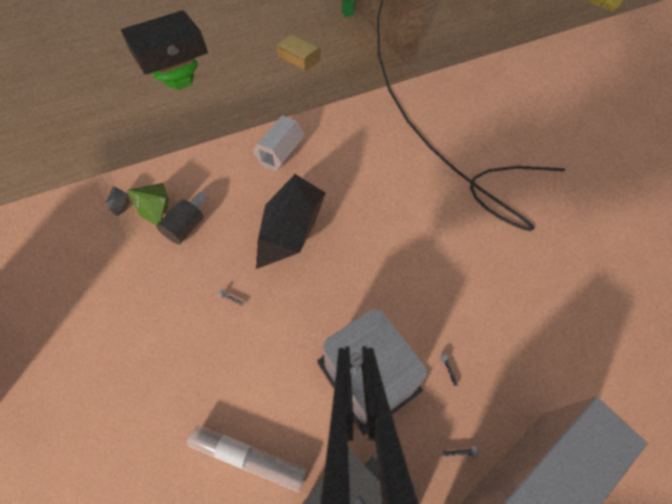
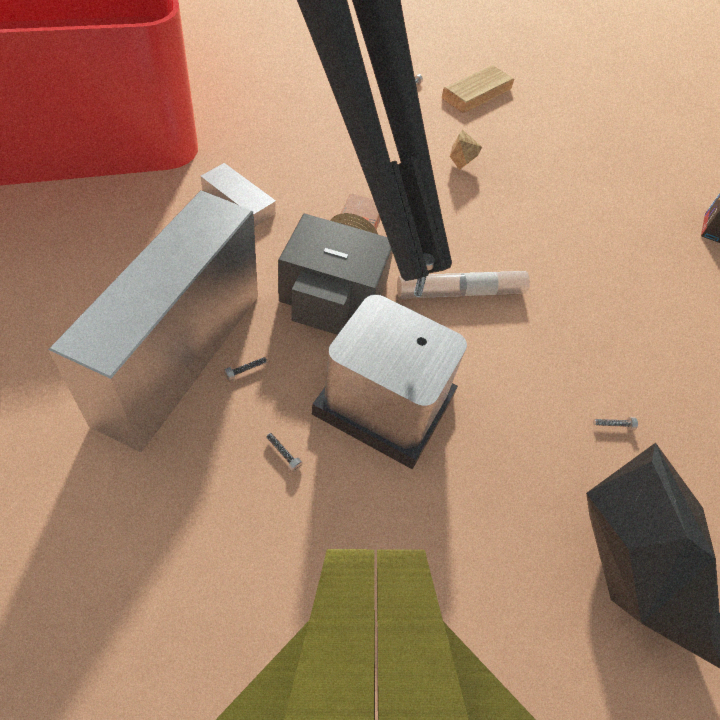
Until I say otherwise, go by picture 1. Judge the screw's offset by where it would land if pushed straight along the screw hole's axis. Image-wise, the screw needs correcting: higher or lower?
Higher
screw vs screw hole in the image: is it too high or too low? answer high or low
low
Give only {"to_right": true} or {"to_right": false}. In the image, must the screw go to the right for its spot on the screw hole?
{"to_right": true}
